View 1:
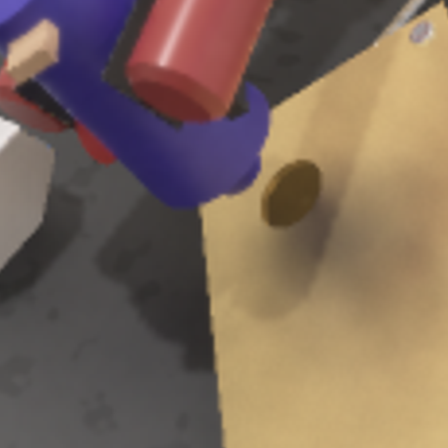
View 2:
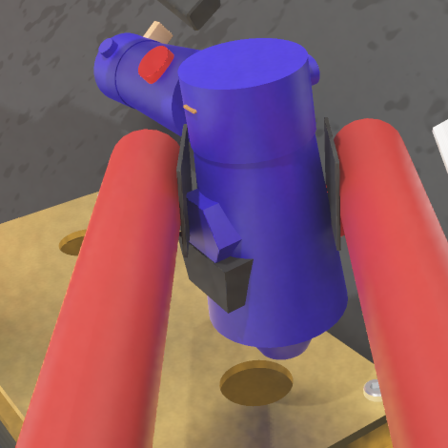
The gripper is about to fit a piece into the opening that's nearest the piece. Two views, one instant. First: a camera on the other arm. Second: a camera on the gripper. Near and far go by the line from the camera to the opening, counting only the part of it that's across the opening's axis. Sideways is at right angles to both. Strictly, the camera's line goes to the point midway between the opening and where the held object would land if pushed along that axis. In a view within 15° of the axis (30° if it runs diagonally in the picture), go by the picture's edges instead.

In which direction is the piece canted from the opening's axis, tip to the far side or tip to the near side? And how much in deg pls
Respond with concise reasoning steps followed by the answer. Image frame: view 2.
If it were straight, the piece would be seen about 55° from end-on
It's seen about 52° from end-on
Its back end leans 55 - 52 = 3° to the near side, so its tip points to the far side
=> 3° to the far side
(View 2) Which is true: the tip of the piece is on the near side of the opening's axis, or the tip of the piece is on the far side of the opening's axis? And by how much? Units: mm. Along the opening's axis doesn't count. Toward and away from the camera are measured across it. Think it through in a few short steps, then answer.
View 2: tip at (283, 342), opening at (256, 382)
View 1: tip at (239, 173), opening at (290, 193)
Let g be the gap along the axis, d the offset away from view 2's camera, and s the offset to the right in view 2
s ≈ 5.8 mm
In view 2 it looks 6.7 mm out along the axis: 0.8 g + 0.6 d - 0.01 s = 6.7
In view 1 it looks 2.6 mm across the axis (down is positive): 0.91 d + 0.42 s = 2.6
Solving: g = 8.3 mm, d = 0.2 mm
=> 0.2 mm to the far side
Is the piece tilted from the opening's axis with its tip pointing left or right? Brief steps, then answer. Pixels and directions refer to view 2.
Tip at (283, 342)
50 mm back along its center line: (248, 103)
If it were straight, that would be at (268, 94)
The difference has a component of 20.5 px left
At about 5.92 px/mm, that's 20.5 / 5.92 = 3.5 mm
Its back end leans asin(3.5 / 50) = 4° that way, so its tip points right
=> right
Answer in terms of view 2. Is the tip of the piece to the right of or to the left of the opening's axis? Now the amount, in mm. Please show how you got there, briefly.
Tip at (283, 342), opening at (256, 382)
Gap along the axis ≈ 8.3 mm
Pushed straight in, it lands at (286, 379)
Its miss has a component of 30.1 px right
Scale that way ≈ 5.22 px/mm
Offset = 30.1 / 5.22 = 5.8 mm
=> 5.8 mm right
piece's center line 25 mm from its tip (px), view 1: (152, 94)
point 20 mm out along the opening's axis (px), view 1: (218, 139)
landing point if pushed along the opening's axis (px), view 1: (267, 194)
